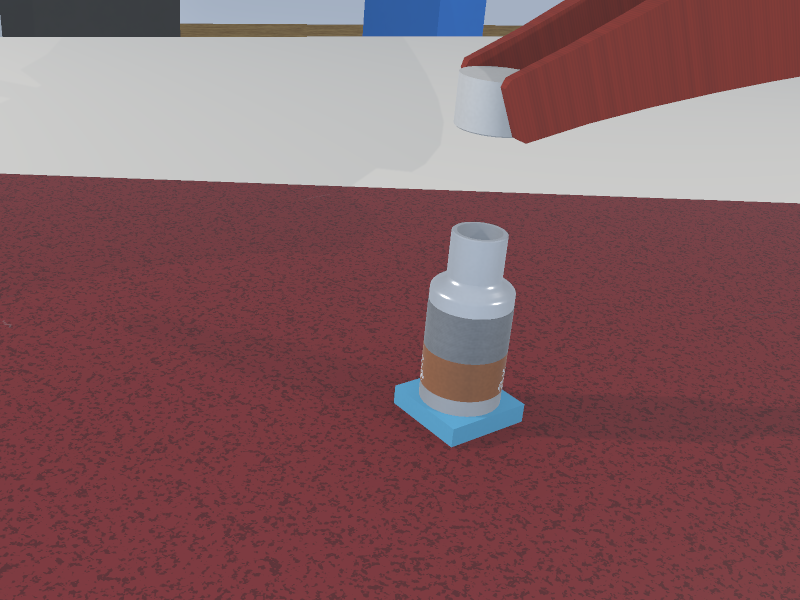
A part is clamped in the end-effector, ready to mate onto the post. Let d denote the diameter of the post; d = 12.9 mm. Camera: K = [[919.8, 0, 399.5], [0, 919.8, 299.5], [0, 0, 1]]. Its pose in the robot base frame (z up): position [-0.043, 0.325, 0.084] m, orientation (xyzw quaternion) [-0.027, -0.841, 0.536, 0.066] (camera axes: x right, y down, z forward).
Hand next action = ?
It's lined up and straight, so push it straight on.
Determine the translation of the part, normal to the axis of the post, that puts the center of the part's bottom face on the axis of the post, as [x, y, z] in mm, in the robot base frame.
[0.1, -0.4, 0.0]
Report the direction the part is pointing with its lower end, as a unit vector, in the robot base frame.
[0.00, 0.00, -1.00]
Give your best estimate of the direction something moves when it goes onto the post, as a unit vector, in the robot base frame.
[0.00, 0.00, -1.00]
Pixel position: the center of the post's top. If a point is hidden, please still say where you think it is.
[480, 231]
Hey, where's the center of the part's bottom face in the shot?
[494, 127]
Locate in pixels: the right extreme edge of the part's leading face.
[535, 131]
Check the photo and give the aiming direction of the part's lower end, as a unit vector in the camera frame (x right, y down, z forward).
[-0.08, 0.91, 0.42]
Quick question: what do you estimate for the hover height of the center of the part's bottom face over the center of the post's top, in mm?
24 mm
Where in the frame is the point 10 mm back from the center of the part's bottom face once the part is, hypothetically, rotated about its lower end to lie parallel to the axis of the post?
[500, 80]
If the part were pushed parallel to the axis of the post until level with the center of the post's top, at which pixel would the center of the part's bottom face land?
[480, 232]
